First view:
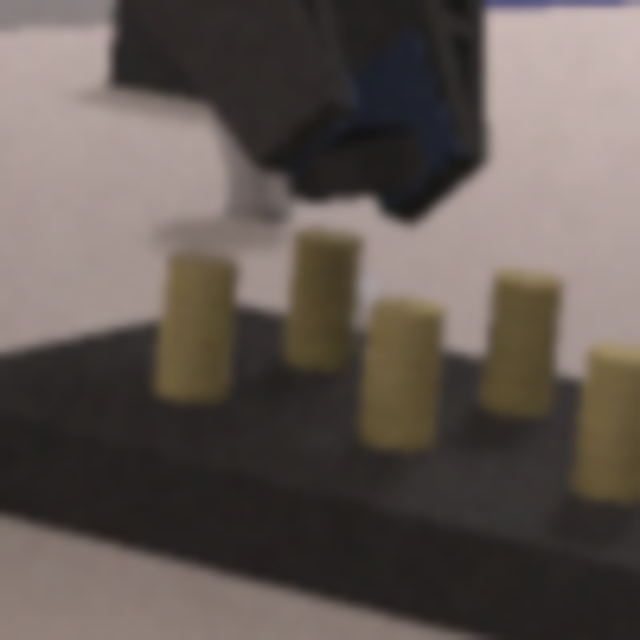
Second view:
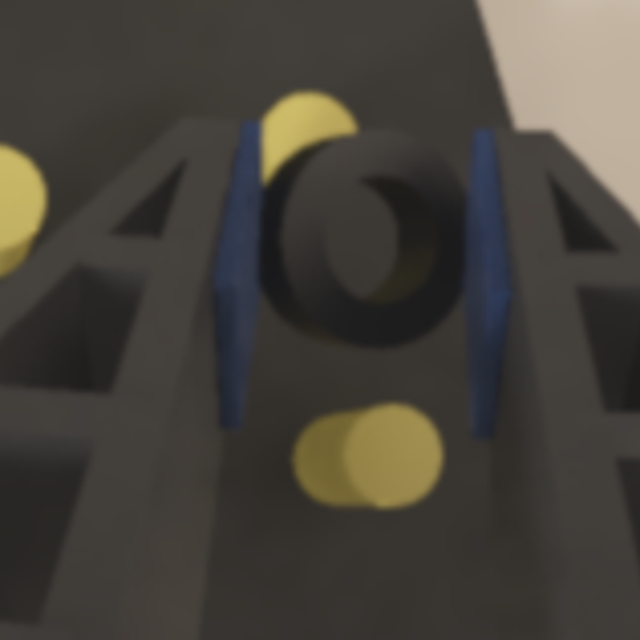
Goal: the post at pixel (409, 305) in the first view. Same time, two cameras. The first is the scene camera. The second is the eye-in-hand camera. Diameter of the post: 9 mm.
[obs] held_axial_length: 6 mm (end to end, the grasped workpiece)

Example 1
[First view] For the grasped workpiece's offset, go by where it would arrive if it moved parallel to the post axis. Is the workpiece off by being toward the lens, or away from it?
Away from the lens, 9 mm.

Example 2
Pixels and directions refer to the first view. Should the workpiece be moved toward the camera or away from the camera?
toward the camera

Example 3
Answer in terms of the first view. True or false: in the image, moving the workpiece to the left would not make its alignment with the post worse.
False

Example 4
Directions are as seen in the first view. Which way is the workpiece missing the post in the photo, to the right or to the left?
It's missing it to the left.

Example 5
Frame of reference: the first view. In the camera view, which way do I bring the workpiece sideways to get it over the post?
To the right

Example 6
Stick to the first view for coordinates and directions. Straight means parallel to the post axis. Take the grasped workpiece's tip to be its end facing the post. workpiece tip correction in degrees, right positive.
-13.9
